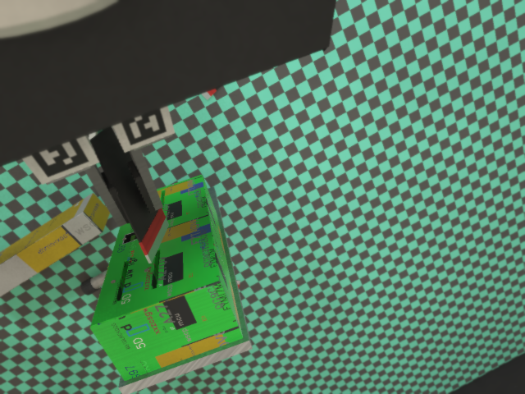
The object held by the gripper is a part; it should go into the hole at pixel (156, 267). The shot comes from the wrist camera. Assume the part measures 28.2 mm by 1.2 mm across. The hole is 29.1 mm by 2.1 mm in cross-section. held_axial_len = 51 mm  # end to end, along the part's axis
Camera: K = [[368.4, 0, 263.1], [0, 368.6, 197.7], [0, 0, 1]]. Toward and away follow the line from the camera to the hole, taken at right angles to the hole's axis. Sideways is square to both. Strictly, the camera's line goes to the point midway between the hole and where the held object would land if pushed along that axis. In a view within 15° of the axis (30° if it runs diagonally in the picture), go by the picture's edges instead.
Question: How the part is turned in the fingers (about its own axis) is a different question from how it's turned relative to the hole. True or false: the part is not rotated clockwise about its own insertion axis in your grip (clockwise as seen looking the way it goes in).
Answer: False
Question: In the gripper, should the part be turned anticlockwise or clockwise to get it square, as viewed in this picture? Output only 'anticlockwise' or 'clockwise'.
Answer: anticlockwise
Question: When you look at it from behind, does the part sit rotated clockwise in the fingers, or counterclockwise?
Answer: clockwise
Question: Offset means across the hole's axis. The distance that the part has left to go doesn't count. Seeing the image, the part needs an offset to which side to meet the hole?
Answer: The left
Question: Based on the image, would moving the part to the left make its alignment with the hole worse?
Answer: No
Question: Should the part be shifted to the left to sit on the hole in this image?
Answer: Yes
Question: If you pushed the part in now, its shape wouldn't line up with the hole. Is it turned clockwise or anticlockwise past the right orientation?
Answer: It's turned clockwise past it.
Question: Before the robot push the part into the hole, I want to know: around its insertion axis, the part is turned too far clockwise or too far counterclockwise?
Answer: Too far clockwise
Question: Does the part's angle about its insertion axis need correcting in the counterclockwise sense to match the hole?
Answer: Yes.
